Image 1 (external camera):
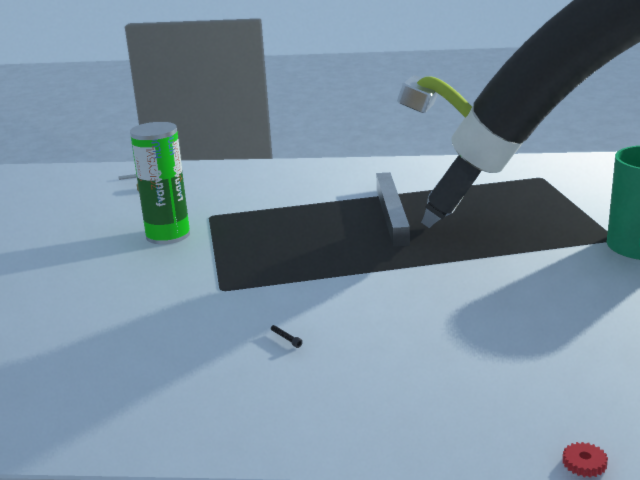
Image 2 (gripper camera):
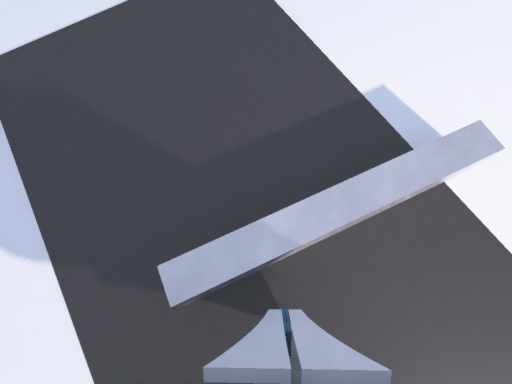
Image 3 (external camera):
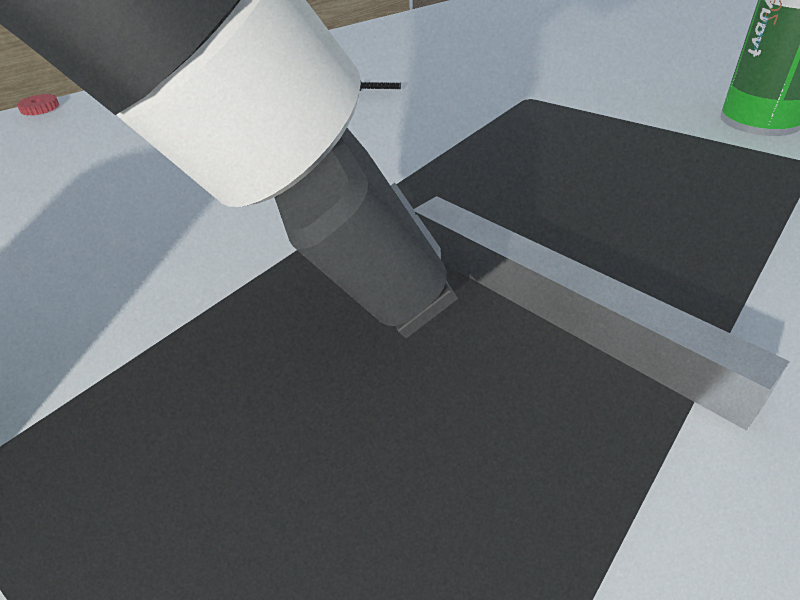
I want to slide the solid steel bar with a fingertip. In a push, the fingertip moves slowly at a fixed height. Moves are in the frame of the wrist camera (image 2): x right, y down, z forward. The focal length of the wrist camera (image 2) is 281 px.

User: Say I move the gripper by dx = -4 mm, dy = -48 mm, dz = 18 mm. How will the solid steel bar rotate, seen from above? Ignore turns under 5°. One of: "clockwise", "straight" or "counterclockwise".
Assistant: clockwise
